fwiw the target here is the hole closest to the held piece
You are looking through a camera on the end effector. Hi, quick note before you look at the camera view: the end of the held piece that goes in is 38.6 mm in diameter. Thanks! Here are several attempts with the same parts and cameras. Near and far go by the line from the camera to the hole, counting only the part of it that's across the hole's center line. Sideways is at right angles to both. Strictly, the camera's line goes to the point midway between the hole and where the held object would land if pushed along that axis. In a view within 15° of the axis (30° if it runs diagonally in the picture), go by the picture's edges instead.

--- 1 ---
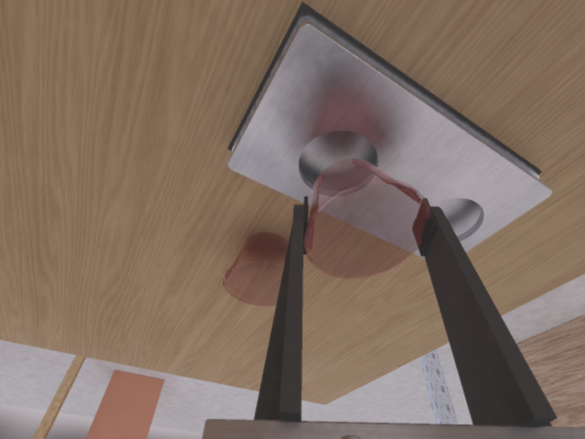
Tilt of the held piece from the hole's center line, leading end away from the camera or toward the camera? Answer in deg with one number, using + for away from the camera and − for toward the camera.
3
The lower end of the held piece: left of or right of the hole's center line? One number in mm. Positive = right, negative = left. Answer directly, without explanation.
3
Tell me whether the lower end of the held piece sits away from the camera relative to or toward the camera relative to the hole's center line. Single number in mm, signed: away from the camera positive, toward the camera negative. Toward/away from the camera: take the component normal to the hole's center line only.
6
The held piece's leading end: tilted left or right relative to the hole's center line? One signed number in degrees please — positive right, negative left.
-10
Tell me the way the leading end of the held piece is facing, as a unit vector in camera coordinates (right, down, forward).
[-0.14, -0.61, 0.78]

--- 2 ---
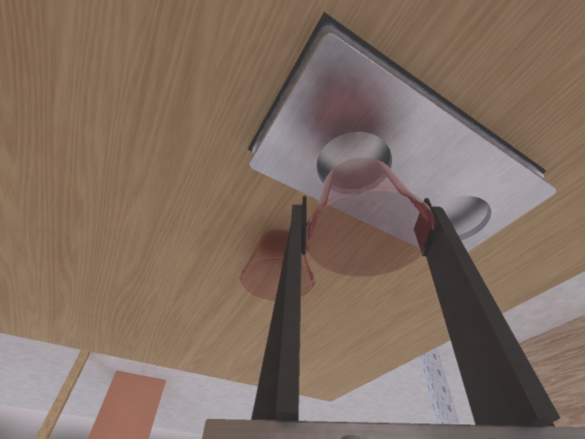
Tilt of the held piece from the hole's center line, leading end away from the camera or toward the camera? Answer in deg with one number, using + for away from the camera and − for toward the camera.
0
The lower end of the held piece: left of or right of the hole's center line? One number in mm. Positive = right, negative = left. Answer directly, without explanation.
1
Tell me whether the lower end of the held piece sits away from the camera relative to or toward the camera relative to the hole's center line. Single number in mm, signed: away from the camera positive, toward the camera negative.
-2
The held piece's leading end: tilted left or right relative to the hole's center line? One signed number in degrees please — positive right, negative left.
0
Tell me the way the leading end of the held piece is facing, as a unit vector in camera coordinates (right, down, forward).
[0.02, -0.69, 0.73]

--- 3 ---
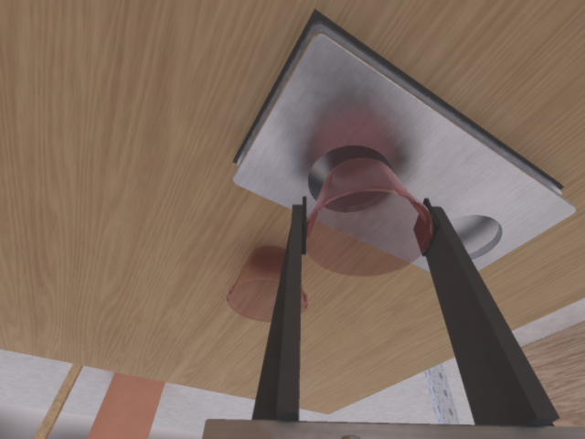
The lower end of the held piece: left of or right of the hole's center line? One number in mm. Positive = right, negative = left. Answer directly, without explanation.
4
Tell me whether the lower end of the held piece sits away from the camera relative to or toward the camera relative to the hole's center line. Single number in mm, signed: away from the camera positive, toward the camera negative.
5
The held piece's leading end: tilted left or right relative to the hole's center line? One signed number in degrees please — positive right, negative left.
1
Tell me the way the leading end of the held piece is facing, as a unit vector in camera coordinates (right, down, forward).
[0.05, -0.69, 0.73]

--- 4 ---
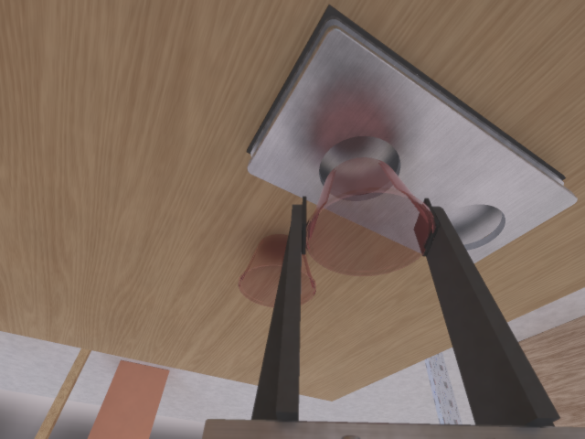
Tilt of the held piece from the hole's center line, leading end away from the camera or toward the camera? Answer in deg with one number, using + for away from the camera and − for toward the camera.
0
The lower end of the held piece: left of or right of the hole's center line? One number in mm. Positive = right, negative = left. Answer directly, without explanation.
-1
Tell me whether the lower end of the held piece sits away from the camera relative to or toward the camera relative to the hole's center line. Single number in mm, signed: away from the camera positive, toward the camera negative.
2
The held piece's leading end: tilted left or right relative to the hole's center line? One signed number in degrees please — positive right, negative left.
0
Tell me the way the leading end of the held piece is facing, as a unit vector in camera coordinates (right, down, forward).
[0.04, -0.70, 0.71]

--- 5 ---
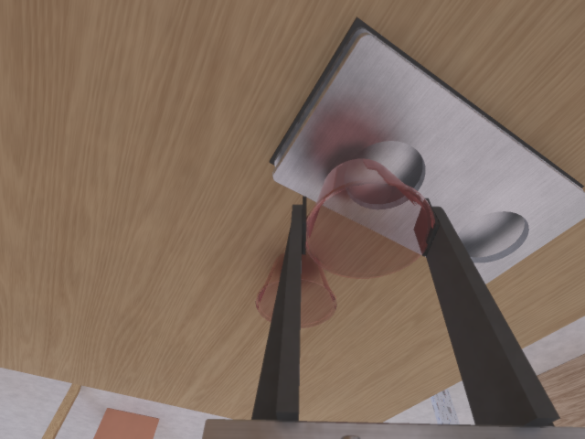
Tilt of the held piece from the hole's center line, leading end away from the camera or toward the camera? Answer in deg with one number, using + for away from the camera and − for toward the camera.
0
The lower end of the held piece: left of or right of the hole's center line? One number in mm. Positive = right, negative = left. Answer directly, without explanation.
-16
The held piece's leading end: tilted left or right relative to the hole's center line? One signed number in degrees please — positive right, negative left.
0
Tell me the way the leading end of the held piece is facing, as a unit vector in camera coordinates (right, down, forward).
[0.02, -0.62, 0.79]

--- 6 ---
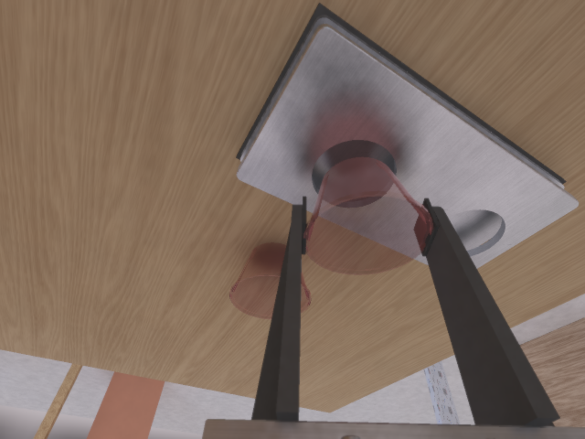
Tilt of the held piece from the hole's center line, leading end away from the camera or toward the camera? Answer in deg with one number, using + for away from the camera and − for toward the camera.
-4
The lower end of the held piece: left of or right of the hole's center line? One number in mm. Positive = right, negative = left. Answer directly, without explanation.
1
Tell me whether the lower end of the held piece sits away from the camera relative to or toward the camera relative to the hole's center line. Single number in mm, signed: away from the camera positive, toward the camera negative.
5
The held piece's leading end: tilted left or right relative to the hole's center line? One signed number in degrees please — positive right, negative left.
0
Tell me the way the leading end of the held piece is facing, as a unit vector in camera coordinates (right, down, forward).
[0.00, -0.73, 0.68]

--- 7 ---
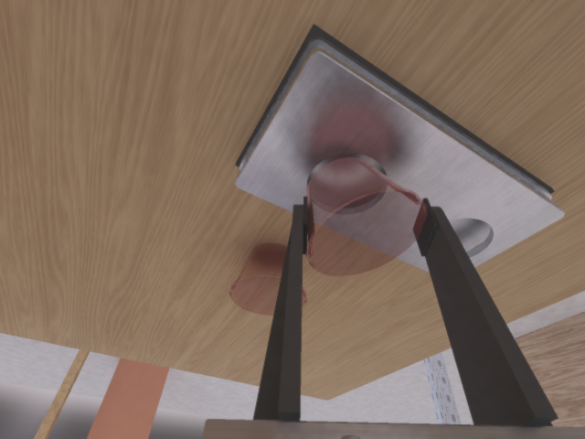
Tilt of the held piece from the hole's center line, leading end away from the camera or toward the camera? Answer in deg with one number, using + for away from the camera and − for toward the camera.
-3
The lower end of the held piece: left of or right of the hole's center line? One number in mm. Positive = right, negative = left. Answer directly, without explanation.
-4
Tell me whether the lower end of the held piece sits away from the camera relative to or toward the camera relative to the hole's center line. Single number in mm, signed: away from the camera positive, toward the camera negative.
-5
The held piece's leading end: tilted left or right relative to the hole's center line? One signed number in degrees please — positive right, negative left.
-17
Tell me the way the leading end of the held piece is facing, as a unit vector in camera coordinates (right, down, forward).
[-0.26, -0.69, 0.68]

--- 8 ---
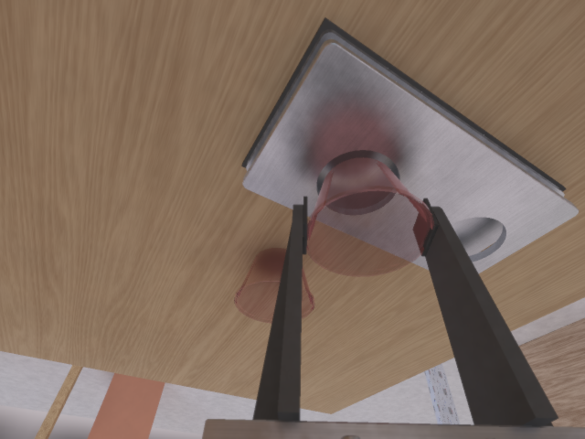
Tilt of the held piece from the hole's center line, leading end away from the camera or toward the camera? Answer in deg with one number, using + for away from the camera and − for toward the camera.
0
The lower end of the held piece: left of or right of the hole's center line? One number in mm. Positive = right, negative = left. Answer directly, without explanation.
0
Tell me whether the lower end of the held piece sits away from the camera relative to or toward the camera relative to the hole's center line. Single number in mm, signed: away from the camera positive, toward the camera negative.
0
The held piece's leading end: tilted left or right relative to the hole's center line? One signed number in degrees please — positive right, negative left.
0
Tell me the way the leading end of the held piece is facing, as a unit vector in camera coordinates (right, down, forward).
[0.02, -0.69, 0.73]
